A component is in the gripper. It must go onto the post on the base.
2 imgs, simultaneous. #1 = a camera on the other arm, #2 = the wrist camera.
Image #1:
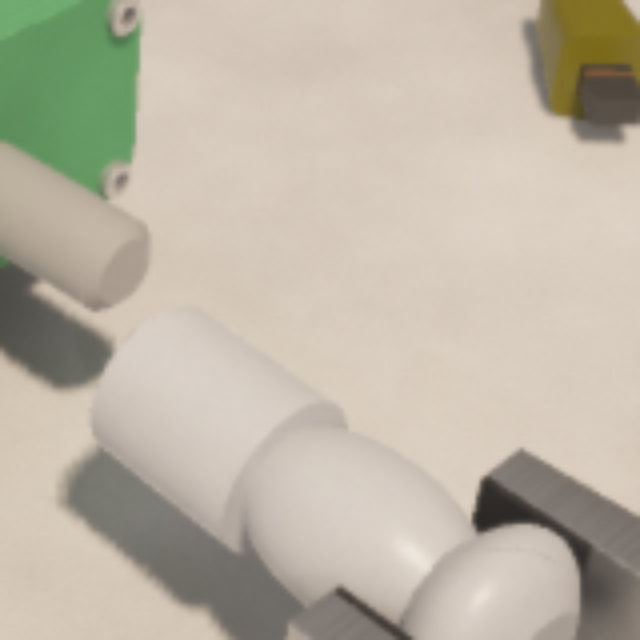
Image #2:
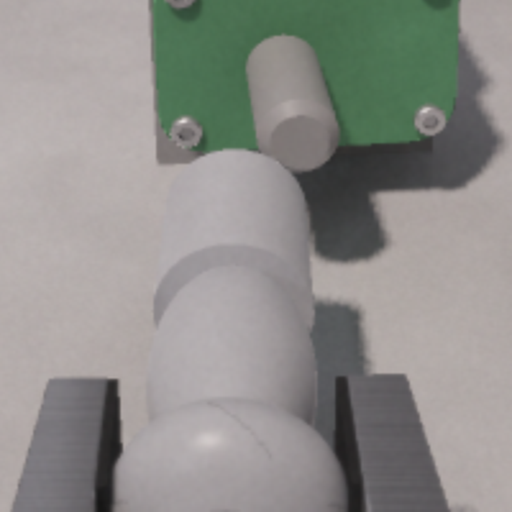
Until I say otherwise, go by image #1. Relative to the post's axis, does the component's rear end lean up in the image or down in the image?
down

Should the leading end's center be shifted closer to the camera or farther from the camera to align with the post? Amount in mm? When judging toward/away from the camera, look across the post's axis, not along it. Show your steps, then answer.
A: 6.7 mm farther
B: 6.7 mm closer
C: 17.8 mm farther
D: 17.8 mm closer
Image #1: leading end at (152, 378), post at (125, 271)
Image #2: leading end at (235, 210), post at (299, 142)
Let g be the gap along the axis, d the offset away from image #1's camera, and s the offset downward in image #1
s ≈ 10.2 mm
In image #1 it looks 10.2 mm out along the axis: 0.85 g + 0.52 d - 0.01 s = 10.2
In image #2 it looks -12.2 mm across the axis (right is positive): 0.53 d - 0.85 s = -12.2
Solving: g = 16.2 mm, d = -6.7 mm
So: A

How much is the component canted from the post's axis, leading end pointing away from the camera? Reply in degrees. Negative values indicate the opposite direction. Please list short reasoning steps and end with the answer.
If it were straight, the component would be seen about 61° from end-on
It's seen about 58° from end-on
Its rear end leans 61 - 58 = 3° closer to the camera, so its leading end points farther from the camera
So: 3
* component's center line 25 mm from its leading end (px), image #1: (289, 481)
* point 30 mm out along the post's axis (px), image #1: (293, 373)
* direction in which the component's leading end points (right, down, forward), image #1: [-0.69, -0.48, 0.54]
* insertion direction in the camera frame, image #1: [-0.75, -0.45, 0.50]
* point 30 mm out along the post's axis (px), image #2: (323, 247)
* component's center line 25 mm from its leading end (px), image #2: (233, 315)
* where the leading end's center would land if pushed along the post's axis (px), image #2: (229, 156)
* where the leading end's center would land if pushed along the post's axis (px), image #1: (63, 321)

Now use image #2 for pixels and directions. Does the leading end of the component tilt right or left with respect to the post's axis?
right

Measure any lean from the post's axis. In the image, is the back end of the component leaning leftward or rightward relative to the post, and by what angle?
Leftward, 4°
